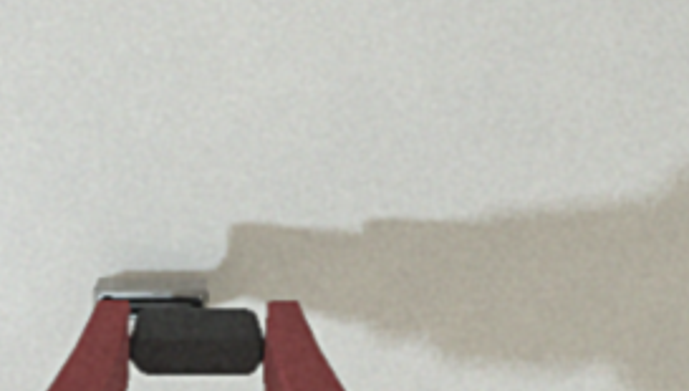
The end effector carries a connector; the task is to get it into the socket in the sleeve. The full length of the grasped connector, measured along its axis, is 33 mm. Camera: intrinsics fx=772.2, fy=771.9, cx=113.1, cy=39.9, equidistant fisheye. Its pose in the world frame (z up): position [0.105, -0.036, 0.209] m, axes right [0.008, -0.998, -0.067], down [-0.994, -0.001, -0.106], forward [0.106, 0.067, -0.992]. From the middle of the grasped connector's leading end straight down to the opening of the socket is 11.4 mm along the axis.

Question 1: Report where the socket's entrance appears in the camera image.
(150, 305)

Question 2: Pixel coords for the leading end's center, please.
(197, 316)

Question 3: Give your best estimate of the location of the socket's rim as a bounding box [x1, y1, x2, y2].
[99, 295, 202, 315]

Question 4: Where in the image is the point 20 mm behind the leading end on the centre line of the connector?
(197, 339)

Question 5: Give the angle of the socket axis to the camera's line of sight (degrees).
14

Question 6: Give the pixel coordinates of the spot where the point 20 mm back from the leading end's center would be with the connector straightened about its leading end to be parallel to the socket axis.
(200, 339)

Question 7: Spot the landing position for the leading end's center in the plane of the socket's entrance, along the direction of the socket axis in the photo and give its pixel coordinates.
(195, 305)

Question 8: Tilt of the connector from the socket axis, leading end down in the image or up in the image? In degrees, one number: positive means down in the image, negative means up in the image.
0

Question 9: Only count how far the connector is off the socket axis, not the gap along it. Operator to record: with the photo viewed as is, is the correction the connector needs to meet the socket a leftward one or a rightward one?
Leftward

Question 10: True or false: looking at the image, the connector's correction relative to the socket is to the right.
False

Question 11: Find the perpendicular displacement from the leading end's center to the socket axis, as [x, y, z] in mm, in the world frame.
[0.0, 11.4, 0.0]

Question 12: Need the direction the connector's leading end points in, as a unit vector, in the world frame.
[0.00, -0.04, -1.00]
